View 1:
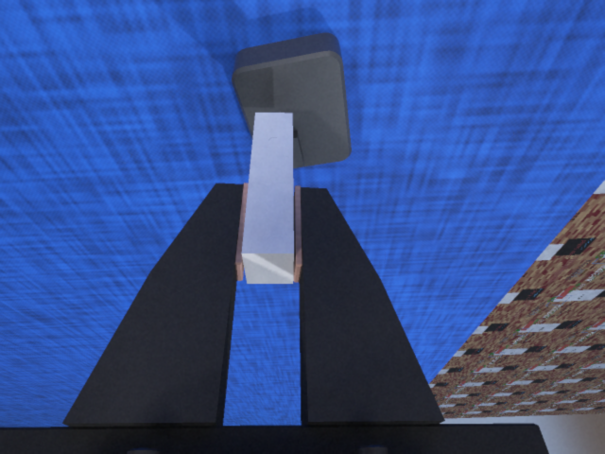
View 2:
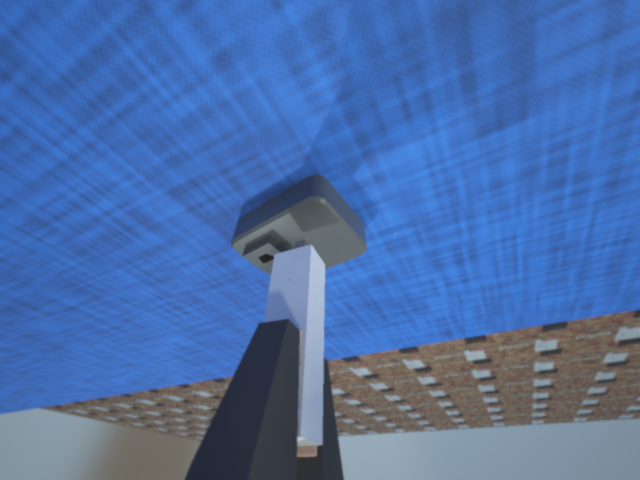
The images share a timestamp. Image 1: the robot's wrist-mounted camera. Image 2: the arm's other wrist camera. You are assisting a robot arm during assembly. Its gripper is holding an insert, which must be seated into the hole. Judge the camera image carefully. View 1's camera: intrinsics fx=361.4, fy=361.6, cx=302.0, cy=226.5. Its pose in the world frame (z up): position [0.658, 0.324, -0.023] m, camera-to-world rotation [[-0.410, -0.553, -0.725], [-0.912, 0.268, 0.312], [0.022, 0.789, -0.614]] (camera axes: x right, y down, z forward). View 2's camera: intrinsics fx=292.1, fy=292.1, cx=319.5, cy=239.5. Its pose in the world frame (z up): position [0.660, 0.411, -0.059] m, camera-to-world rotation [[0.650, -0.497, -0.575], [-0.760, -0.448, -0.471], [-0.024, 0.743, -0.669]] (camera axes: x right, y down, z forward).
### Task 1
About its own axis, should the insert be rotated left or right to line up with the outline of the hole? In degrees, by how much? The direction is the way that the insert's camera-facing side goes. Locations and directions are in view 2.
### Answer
Left, 12 degrees

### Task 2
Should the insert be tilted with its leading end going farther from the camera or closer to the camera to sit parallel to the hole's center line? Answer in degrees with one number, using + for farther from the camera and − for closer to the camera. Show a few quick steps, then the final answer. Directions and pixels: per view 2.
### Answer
Leading end at x=301, y=243
30 mm back along its center line: x=295, y=315
If it were straight, that would be at x=295, y=315
The difference has a component of 0.0 px farther from the camera
At about 1.53 px/mm, that's 0.0 / 1.53 = 0.0 mm
Its tail end leans asin(0.0 / 30) = 0° that way
Answer: 0

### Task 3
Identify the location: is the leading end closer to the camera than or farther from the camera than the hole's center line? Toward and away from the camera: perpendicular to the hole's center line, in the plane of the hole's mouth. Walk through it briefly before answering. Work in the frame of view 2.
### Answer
View 2: leading end at x=301, y=243, hole at x=266, y=258
View 1: leading end at x=275, y=117, hole at x=285, y=155
Let g be the gap along the axis, d the offset away from view 2's camera, and s the offset to the right in view 2
s ≈ 13.1 mm
In view 2 it looks -7.8 mm out along the axis: 0.79 g + 0.61 d - 0.04 s = -7.8
In view 1 it looks -3.7 mm across the axis (right is positive): 0.84 d + 0.54 s = -3.7
Solving: g = 0.7 mm, d = -12.8 mm
Answer: Closer

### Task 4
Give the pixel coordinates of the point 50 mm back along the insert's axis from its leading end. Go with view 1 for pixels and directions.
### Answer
x=270, y=228

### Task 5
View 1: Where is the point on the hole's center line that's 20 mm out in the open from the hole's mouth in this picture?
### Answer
x=284, y=191

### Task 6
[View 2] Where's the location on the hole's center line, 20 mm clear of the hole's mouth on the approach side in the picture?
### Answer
x=257, y=301

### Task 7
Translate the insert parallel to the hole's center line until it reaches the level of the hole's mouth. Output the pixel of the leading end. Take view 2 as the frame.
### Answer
x=301, y=242

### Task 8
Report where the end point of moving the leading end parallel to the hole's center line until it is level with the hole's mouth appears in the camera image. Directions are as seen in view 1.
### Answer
x=275, y=116
